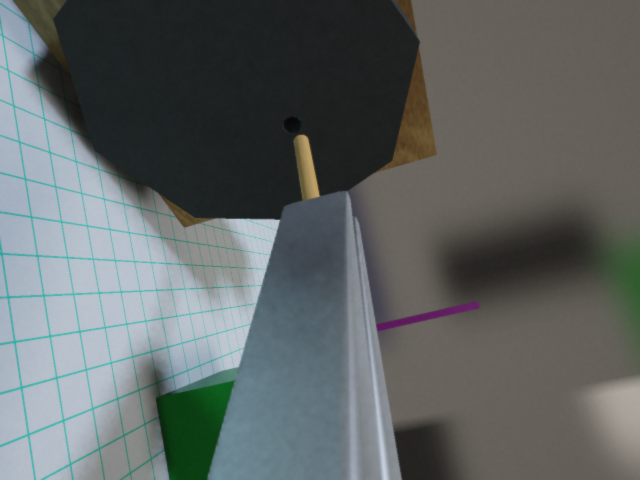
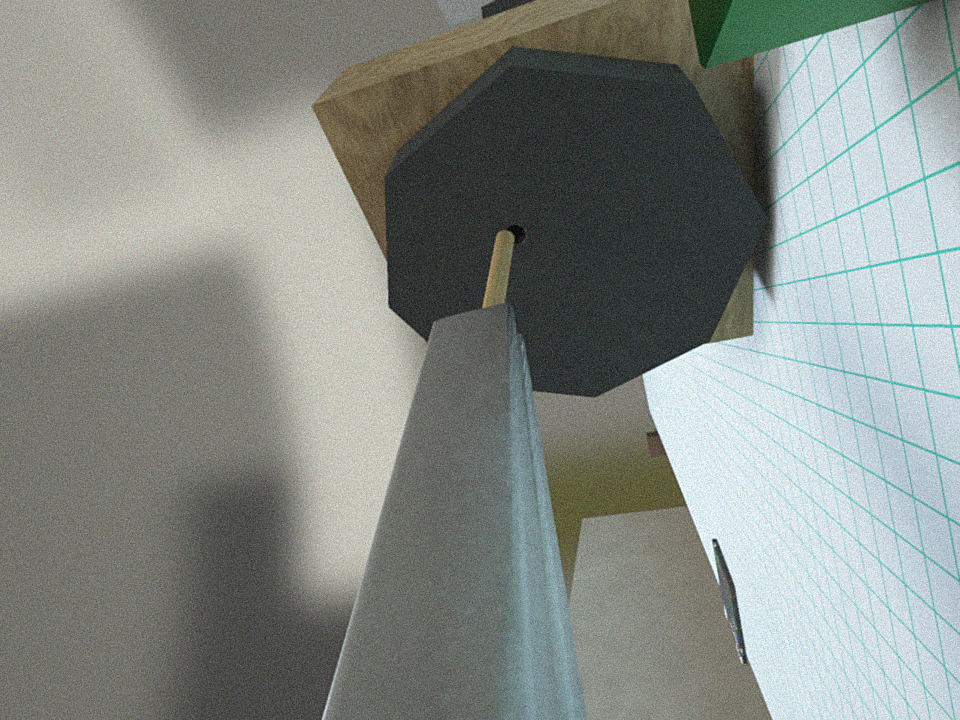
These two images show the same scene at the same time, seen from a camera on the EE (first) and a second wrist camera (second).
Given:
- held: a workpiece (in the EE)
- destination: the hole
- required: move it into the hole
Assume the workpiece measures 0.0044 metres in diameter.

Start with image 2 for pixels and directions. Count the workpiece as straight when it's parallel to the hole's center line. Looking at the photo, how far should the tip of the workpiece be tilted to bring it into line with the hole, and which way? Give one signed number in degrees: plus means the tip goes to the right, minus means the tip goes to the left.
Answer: -4°

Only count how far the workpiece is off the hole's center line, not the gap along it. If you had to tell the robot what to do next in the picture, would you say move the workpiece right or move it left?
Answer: I'd say move it right.

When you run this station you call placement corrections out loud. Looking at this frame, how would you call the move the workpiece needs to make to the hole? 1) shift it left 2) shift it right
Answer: 2

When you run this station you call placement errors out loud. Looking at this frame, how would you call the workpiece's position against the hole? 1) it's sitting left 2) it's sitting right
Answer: 1

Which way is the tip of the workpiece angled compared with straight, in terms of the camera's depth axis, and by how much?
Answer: Toward the camera, 3°

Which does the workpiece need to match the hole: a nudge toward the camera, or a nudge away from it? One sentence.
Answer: It needs a nudge away from the camera.

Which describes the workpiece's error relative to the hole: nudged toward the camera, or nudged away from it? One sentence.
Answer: It's nudged toward the camera.

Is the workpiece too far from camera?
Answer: No
